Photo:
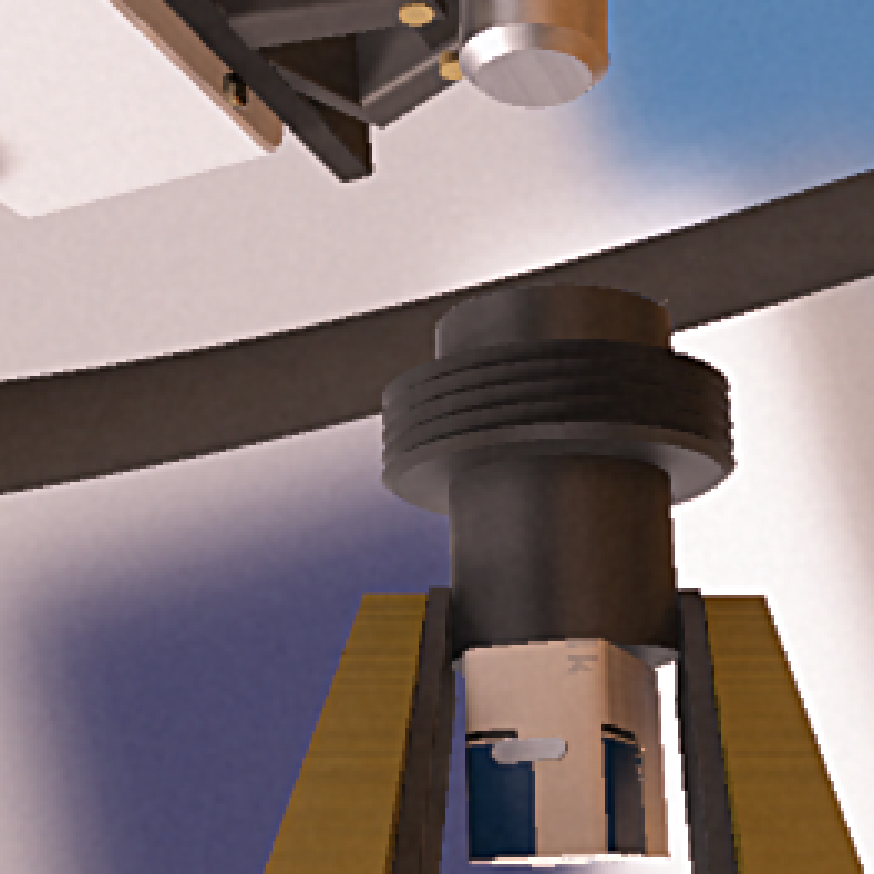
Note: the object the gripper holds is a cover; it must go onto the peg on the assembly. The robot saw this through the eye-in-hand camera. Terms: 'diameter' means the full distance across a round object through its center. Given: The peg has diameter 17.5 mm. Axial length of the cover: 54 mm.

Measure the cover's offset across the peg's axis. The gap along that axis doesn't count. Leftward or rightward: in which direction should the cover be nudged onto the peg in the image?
Leftward

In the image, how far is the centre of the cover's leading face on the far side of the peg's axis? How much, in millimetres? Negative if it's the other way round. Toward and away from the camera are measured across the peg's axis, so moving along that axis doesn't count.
0.7

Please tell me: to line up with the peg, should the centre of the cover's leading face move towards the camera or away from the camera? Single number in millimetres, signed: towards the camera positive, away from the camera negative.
0.7
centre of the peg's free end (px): (533, 79)
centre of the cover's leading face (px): (553, 326)
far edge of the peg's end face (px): (533, 107)
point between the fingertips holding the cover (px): (564, 642)
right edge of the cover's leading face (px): (671, 323)
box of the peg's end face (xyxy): [475, 48, 591, 107]
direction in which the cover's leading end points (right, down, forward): [-0.04, -0.92, 0.38]

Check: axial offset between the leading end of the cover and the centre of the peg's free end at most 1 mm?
no
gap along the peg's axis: 30.2 mm
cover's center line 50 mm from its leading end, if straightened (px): (552, 817)
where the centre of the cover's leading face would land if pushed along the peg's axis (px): (554, 82)
